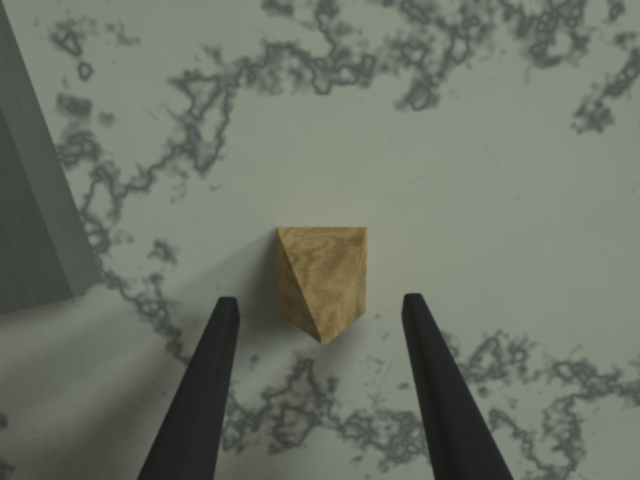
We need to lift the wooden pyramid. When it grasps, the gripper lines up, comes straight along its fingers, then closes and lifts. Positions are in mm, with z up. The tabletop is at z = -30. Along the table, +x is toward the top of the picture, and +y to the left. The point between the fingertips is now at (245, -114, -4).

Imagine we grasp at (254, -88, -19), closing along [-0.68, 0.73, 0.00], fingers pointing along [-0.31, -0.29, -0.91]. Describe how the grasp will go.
A finger catches its edge, and pushes it aside.
